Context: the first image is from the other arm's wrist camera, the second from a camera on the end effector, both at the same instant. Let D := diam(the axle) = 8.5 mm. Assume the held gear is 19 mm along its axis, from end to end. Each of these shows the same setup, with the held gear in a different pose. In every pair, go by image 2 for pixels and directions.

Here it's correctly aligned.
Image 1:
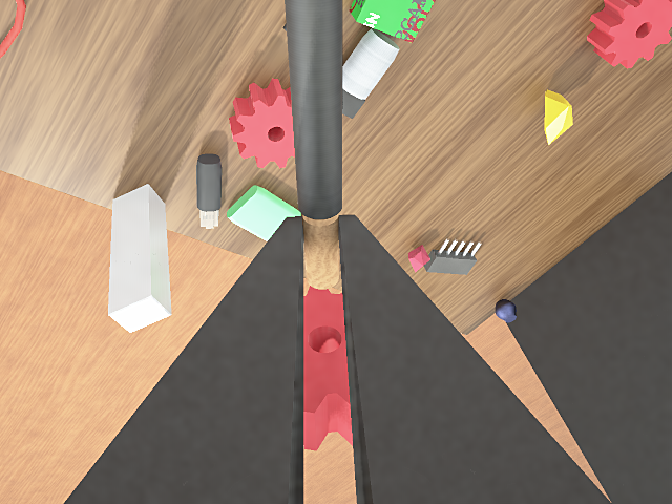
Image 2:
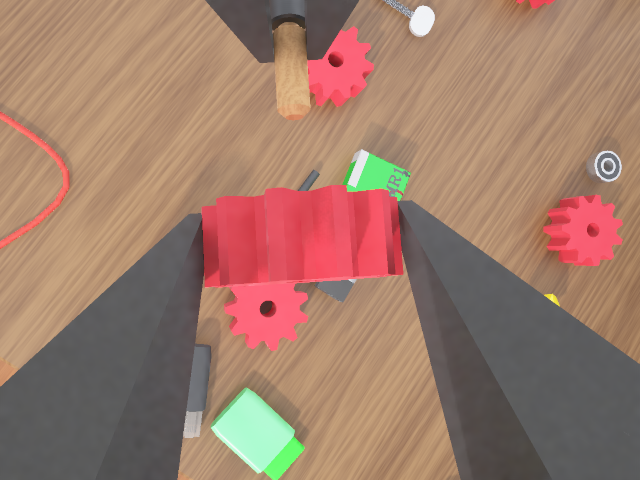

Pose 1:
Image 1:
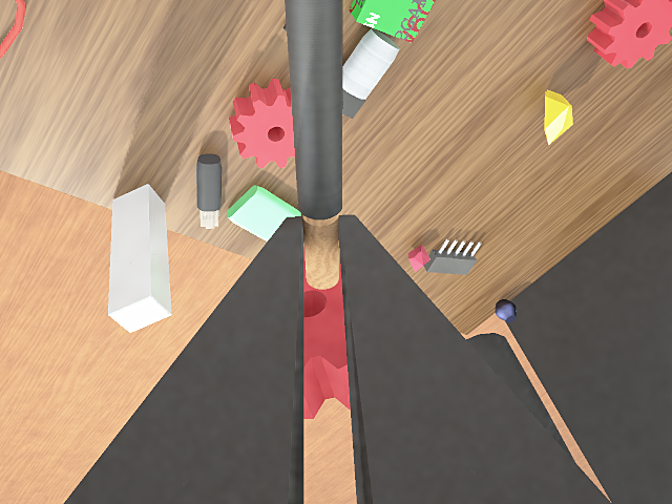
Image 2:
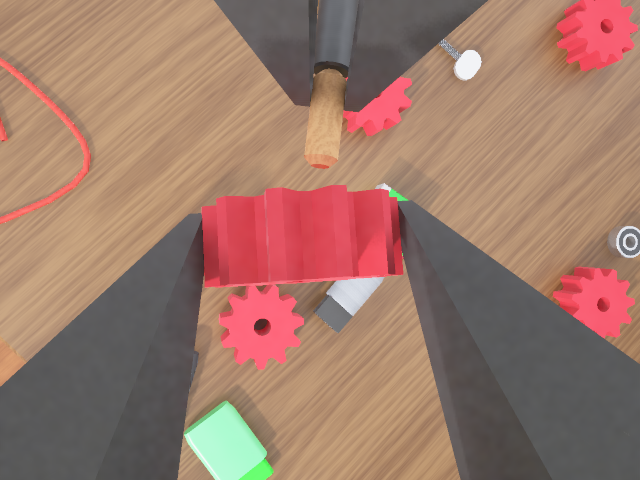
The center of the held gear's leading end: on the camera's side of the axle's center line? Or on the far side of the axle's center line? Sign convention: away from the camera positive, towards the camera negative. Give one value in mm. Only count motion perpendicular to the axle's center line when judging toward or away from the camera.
2
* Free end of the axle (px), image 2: (320, 166)

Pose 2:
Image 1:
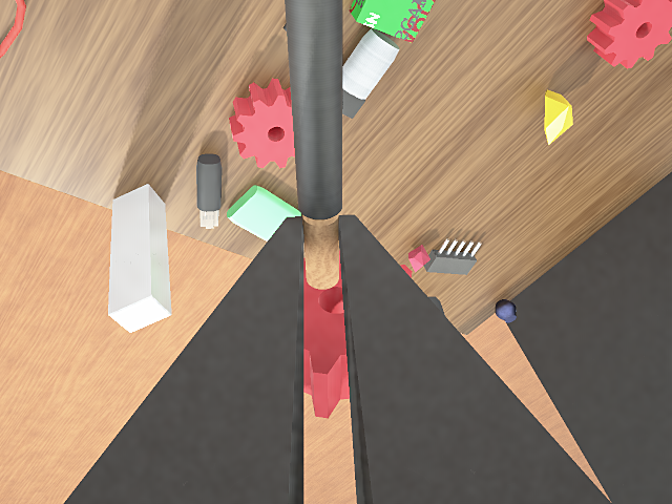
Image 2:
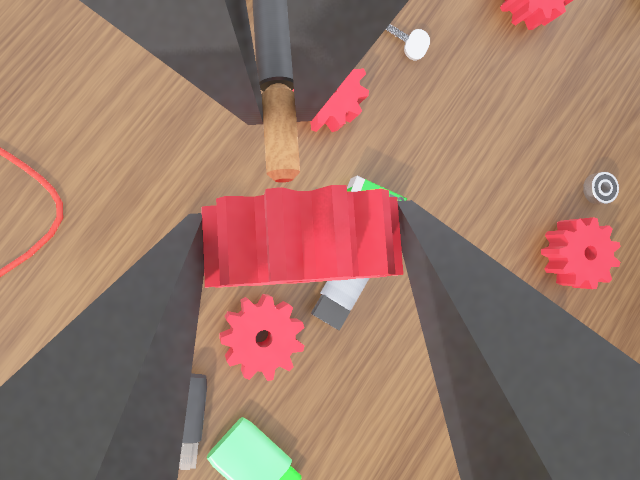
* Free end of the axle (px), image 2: (283, 180)

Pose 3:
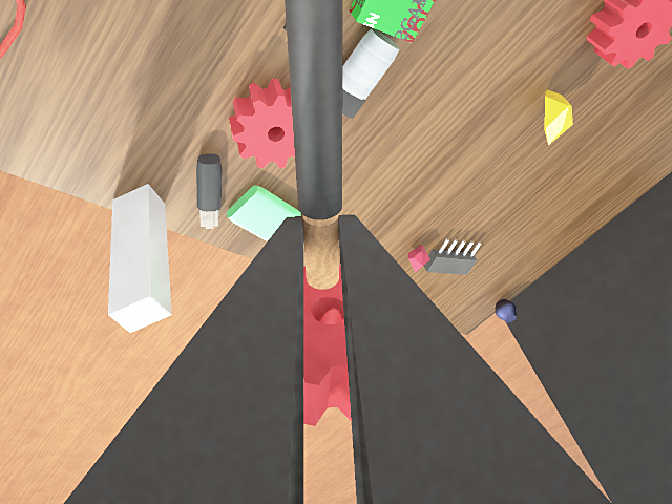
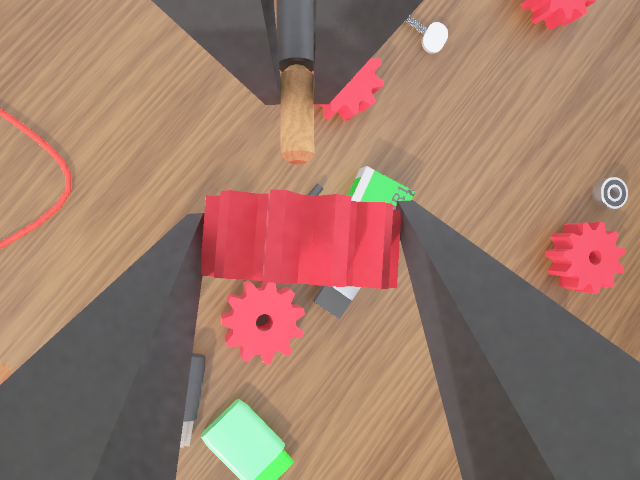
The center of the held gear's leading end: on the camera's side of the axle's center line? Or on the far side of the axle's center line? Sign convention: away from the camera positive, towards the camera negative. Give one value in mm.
0
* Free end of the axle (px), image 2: (297, 162)
